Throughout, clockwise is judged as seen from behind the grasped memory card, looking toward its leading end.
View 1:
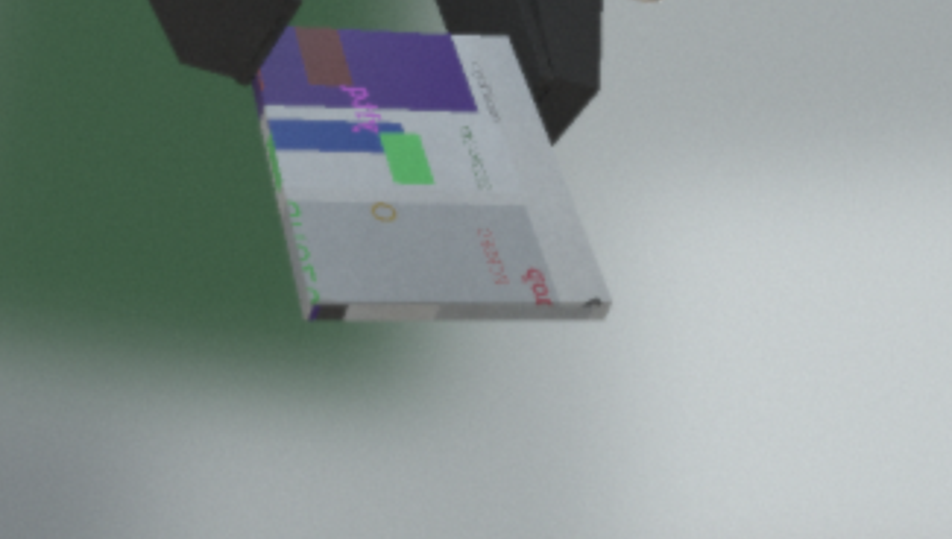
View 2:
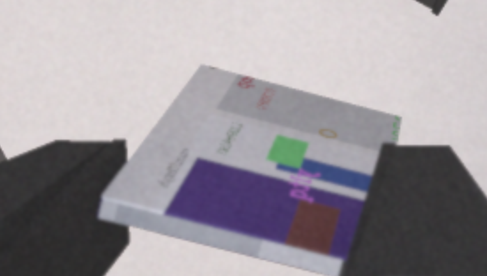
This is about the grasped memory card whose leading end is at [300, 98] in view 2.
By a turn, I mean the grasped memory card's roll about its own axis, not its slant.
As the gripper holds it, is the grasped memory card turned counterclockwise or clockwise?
Clockwise
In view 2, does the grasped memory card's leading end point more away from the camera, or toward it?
Away
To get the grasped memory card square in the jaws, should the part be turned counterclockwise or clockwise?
Counterclockwise
